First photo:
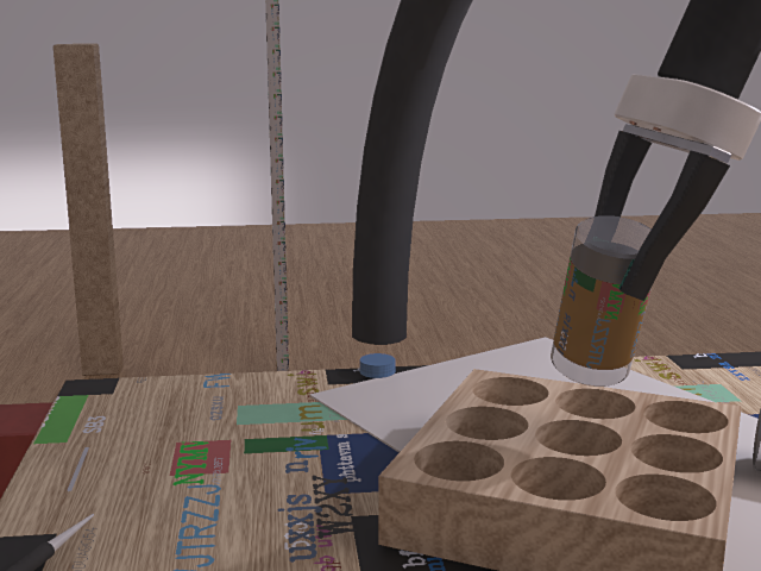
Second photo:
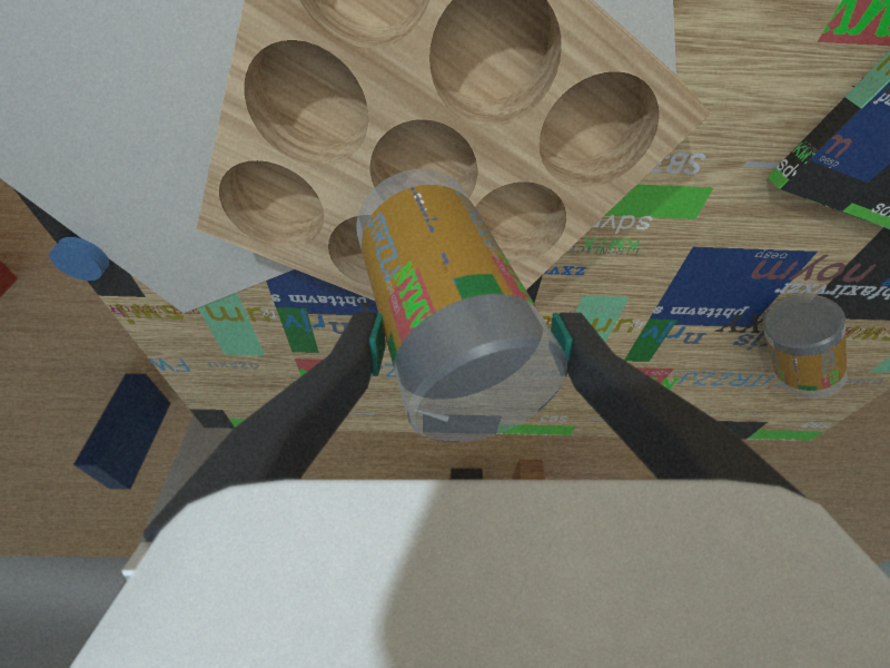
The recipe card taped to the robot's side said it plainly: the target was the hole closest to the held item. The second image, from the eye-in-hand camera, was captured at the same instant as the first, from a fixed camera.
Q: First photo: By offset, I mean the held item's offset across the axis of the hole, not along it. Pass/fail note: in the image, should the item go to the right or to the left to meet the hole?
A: To the left

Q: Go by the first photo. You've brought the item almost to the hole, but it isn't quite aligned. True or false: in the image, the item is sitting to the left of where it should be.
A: False

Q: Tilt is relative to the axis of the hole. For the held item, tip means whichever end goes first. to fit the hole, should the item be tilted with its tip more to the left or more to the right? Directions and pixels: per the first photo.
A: right

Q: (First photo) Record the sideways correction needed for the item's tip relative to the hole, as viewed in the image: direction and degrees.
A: Right, 7°

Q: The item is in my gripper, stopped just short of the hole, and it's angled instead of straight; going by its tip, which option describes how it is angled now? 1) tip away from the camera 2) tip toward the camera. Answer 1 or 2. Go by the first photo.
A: 1

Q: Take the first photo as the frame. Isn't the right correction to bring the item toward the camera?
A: Yes
